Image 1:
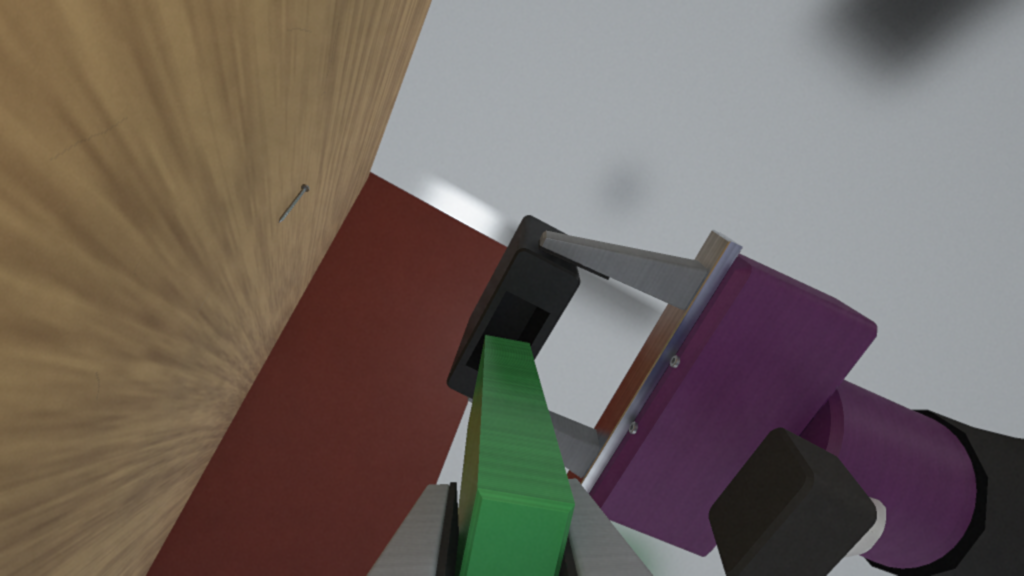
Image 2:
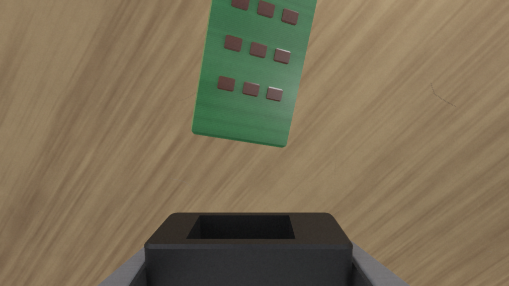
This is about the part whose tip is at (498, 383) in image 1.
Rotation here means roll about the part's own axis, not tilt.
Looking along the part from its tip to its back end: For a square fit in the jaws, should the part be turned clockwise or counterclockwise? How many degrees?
Clockwise, 12.6°
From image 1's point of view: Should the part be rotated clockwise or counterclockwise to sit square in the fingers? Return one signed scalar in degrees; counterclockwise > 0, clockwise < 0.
12.6
